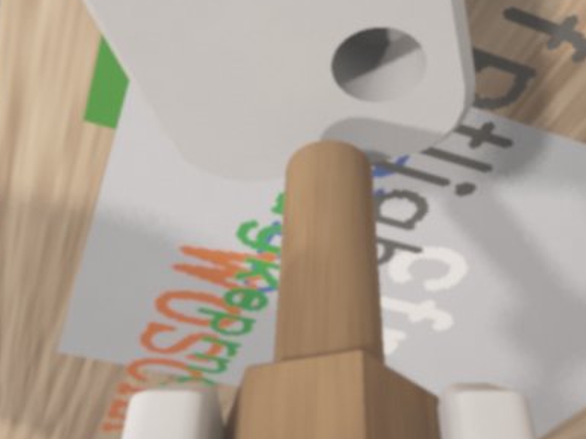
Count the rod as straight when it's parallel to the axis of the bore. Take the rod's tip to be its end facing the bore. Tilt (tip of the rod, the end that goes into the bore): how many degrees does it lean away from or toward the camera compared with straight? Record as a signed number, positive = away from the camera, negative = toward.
5°
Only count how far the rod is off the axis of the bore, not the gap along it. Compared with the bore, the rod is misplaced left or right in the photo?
Left
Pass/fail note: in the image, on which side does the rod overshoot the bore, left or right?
Left
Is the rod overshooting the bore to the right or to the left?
left
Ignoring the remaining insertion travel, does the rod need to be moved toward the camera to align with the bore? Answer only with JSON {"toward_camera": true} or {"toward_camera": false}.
{"toward_camera": true}
